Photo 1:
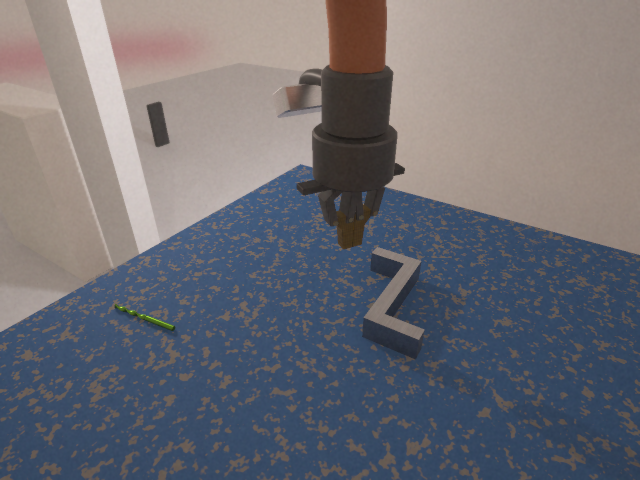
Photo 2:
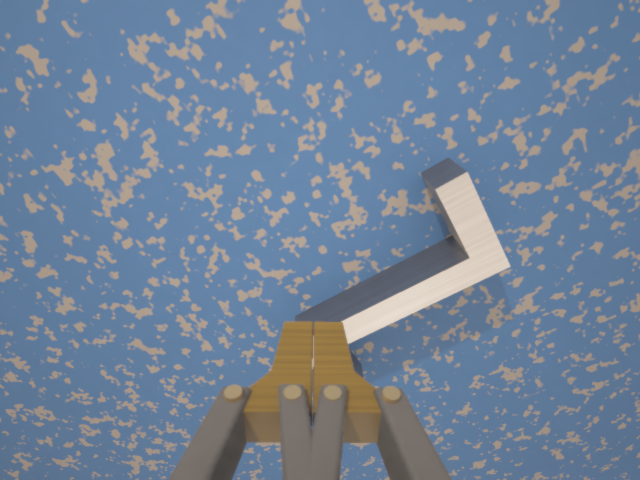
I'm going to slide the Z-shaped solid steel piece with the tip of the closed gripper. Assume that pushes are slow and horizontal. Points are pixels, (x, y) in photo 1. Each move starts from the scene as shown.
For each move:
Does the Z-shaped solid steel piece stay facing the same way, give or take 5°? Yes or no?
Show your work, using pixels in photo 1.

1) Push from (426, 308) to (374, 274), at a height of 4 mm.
Center of mass: (393, 296)
Looking along the push, its line passes 19 mm right of the center of mass.
Pushing on the right turns it counterclockwise.
Answer: No

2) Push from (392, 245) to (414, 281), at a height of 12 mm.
Center of mass: (393, 296)
Looking along the push, its line passes 30 mm left of the center of mass.
Pushing on the left turns it clockwise.
Answer: No

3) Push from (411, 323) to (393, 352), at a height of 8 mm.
Center of mass: (393, 296)
Looking along the push, its line passes 28 mm left of the center of mass.
Pushing on the left turns it clockwise.
Answer: No

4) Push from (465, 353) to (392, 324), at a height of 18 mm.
Center of mass: (393, 296)
Looking along the push, its line passes 44 mm left of the center of mass.
Pushing on the left turns it clockwise.
Answer: No

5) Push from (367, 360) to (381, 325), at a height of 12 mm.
Center of mass: (393, 296)
Looking along the push, its line passes 1 mm left of the center of mass.
That leaves almost no lever to turn it.
Answer: Yes

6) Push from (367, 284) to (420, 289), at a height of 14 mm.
Center of mass: (393, 296)
Looking along the push, its line passes 13 mm left of the center of mass.
Pushing on the left turns it clockwise.
Answer: No
